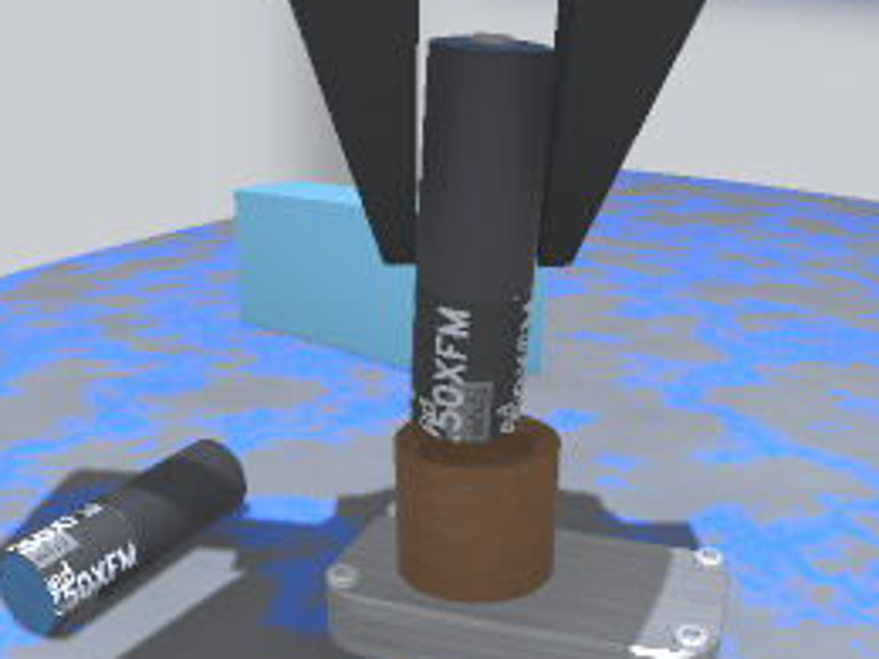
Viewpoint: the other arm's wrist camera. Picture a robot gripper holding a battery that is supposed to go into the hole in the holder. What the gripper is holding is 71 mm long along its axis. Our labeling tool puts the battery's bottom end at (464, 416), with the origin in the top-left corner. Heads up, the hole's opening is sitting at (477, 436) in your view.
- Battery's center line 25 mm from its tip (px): (473, 293)
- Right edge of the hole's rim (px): (535, 437)
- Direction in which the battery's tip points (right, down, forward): [-0.07, 0.84, 0.54]
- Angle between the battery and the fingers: 23.3 degrees
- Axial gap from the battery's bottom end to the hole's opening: 6 mm
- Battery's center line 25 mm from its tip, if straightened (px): (466, 287)
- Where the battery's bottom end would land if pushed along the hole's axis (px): (464, 444)
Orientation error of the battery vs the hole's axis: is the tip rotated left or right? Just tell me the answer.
Left
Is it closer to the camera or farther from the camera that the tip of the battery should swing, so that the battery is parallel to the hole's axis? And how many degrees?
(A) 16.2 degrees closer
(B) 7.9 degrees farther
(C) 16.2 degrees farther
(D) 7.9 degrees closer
D
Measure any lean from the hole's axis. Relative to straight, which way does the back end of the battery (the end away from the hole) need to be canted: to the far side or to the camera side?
Far side
